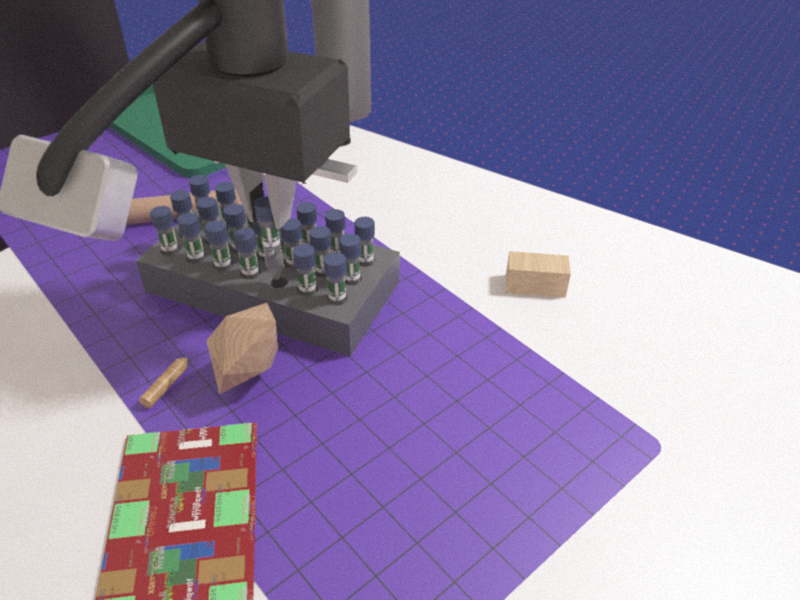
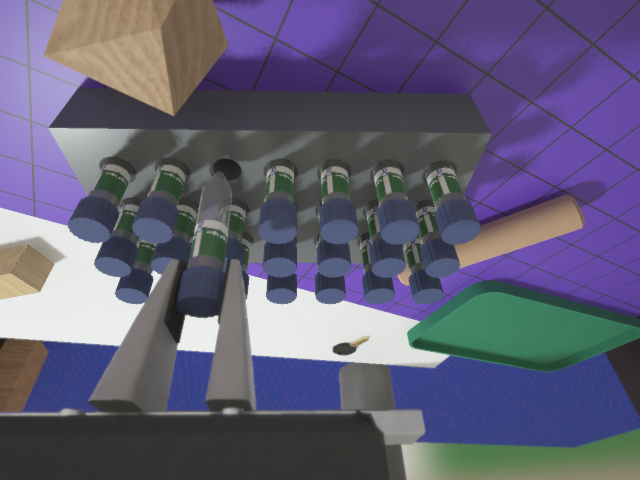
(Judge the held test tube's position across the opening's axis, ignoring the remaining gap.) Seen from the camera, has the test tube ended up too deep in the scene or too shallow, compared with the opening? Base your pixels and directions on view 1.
Too shallow

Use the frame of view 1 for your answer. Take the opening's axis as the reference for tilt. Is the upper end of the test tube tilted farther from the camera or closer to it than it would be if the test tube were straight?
farther

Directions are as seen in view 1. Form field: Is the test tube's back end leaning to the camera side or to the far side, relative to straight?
The back end leans 2° to the far side.

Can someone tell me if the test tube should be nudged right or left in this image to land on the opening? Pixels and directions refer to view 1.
It should be nudged right.

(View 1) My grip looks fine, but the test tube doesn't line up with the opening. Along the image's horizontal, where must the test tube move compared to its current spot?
To the right of it.

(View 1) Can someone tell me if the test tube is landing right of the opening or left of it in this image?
It's landing left of it.
